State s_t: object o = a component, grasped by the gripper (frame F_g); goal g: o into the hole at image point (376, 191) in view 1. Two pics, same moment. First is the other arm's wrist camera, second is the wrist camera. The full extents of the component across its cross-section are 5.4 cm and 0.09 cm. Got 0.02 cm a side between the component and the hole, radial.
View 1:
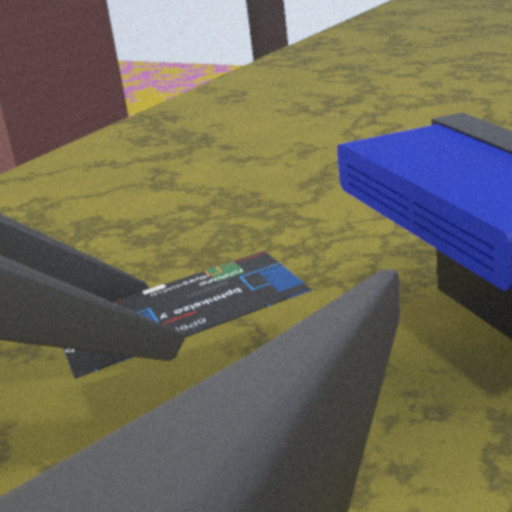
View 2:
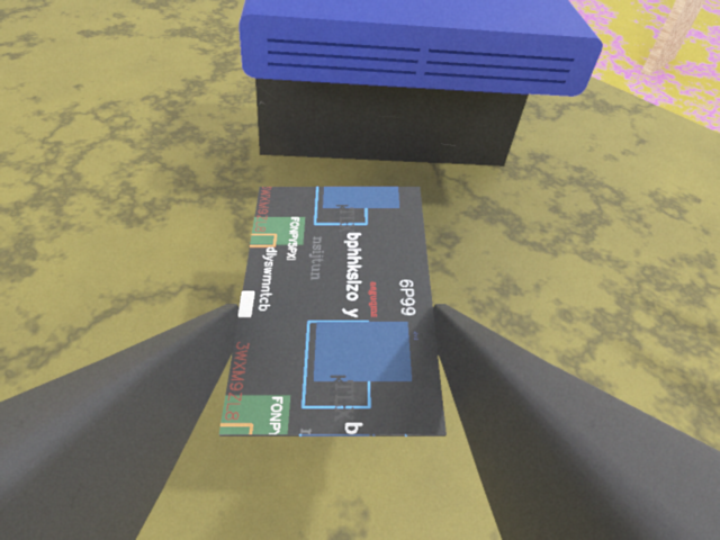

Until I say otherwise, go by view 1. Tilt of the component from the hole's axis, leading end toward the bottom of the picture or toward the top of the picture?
Up
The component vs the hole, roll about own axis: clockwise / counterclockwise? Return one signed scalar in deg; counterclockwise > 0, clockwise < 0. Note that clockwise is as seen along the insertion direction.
+5
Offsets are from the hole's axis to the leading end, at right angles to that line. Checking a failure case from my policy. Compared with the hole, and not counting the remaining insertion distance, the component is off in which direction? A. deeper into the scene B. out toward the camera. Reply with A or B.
A
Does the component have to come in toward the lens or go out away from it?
in
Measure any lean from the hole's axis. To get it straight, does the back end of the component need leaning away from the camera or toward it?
Toward the camera
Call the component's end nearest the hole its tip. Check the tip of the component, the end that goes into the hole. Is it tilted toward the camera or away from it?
Toward the camera
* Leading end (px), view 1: (286, 269)
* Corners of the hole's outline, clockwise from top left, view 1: (348, 173), (408, 207), (408, 210), (349, 175)
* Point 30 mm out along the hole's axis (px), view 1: (312, 206)
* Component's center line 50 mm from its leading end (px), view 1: (164, 312)
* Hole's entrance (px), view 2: (343, 57)
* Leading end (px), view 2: (339, 187)
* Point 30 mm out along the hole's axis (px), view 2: (345, 99)
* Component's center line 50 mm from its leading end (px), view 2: (336, 310)
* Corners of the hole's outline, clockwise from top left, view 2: (270, 50), (415, 60), (414, 63), (270, 54)
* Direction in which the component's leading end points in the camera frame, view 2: [0.00, -0.78, 0.63]
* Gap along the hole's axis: 43.8 mm
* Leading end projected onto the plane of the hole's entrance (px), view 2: (337, 117)
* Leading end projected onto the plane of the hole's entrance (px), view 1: (379, 242)
